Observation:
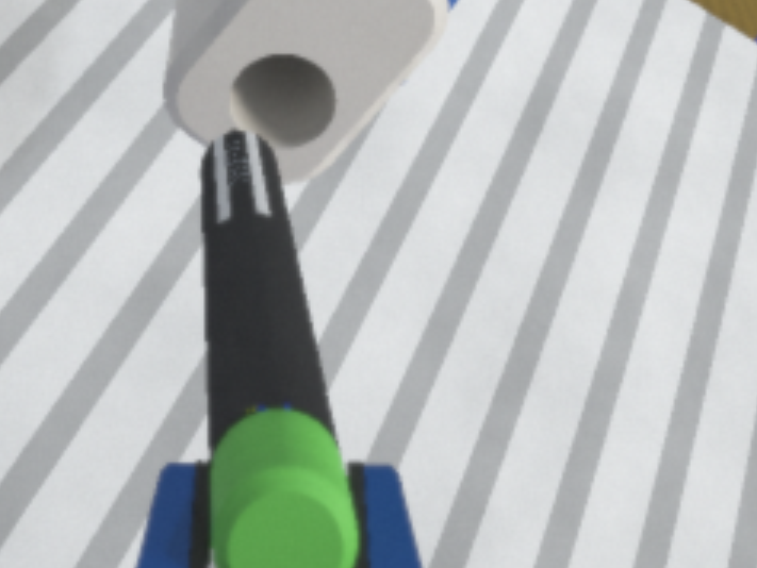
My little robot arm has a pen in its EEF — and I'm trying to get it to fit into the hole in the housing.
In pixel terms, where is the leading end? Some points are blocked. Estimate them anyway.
(234, 130)
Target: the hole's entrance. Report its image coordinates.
(282, 101)
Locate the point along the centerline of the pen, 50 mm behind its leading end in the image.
(250, 266)
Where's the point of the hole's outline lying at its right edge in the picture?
(336, 103)
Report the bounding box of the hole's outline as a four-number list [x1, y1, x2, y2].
[229, 53, 336, 148]
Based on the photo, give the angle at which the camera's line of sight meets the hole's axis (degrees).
31.2°
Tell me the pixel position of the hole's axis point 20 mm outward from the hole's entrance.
(282, 191)
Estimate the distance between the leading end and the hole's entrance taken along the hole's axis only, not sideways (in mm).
5.7 mm
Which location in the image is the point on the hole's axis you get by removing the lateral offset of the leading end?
(282, 125)
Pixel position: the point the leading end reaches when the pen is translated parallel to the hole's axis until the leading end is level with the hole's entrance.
(235, 106)
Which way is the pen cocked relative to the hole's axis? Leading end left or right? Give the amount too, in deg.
left, 3.2°
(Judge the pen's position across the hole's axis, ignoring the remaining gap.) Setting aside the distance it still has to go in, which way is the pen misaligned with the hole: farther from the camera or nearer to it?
Farther
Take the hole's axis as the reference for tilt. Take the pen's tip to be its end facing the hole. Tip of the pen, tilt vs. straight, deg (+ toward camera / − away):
-18.0°
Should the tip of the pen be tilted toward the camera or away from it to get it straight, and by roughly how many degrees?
Toward the camera, 18.0°
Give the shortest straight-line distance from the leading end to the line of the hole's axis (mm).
6.3 mm
